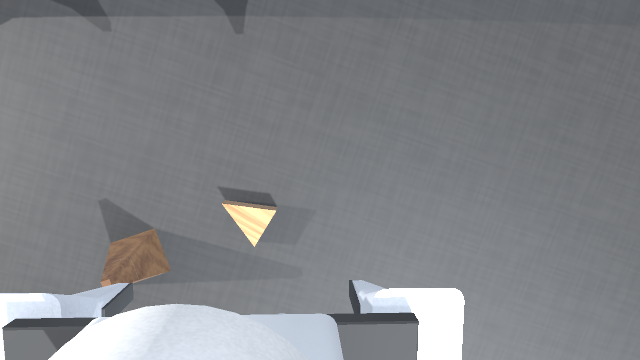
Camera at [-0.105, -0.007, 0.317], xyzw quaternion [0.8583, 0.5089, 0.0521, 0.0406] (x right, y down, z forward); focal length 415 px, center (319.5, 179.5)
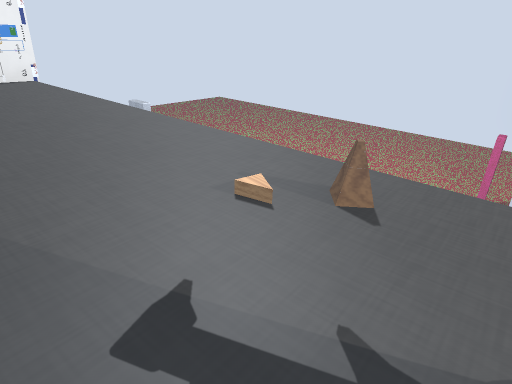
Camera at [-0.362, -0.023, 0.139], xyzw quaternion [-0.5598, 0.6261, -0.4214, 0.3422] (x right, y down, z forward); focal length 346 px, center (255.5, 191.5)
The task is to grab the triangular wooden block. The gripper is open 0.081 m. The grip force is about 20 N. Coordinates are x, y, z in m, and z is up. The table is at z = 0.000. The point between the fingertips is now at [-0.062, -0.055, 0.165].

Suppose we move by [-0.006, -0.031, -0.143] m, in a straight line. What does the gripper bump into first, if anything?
Nothing
